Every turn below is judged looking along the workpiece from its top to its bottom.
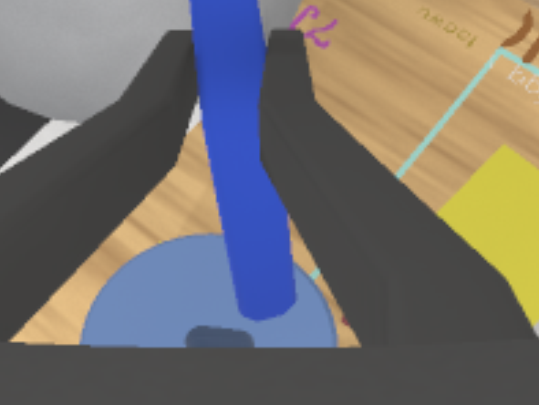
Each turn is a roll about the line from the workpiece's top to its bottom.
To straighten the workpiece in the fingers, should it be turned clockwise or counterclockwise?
clockwise
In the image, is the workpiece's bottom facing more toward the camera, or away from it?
away
